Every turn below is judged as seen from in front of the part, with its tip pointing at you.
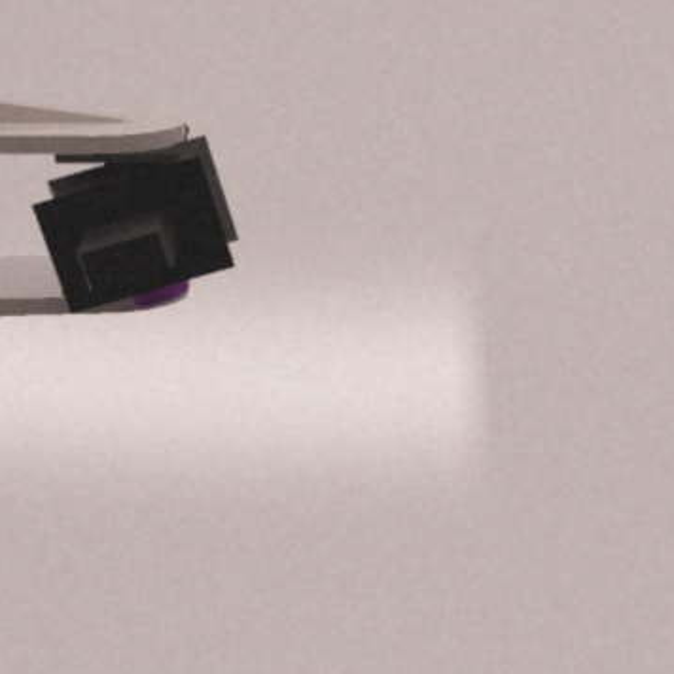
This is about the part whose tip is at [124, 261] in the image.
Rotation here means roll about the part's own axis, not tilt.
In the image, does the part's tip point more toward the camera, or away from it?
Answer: Toward
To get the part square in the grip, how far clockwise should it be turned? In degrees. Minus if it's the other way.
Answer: +16.2
